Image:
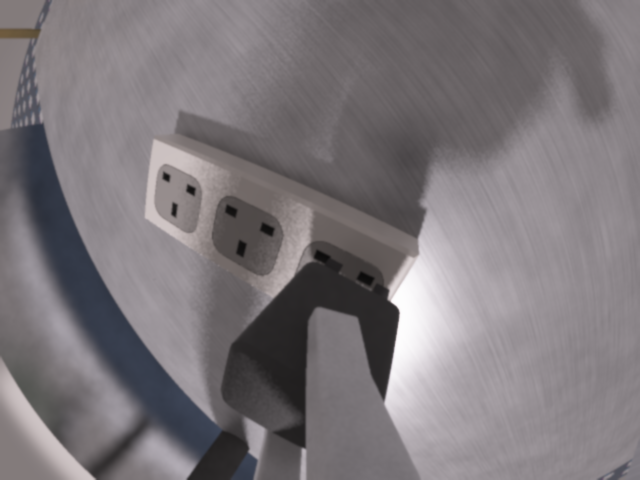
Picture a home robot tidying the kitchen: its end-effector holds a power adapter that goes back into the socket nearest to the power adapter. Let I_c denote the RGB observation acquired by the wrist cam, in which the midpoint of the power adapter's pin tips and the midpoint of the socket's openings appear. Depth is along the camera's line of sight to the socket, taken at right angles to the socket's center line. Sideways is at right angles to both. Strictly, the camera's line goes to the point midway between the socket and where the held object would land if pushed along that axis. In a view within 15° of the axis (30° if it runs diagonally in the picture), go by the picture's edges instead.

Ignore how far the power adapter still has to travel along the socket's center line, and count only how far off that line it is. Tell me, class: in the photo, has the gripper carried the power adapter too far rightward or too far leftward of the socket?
It has carried it too far rightward.

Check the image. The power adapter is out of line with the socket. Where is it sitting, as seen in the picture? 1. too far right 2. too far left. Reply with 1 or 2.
1

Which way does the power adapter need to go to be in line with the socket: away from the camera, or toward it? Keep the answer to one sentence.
It needs to go away from the camera.

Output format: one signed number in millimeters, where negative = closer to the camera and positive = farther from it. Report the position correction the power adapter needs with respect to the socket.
3.8

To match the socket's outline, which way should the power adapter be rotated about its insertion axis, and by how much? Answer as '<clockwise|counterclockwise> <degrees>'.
counterclockwise 2

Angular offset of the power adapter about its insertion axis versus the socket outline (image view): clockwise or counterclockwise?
clockwise

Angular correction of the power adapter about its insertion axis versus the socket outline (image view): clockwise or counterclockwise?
counterclockwise

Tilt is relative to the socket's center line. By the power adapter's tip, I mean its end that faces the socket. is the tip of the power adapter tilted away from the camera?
no

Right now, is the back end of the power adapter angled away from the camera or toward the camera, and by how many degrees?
Away from the camera, 2 degrees
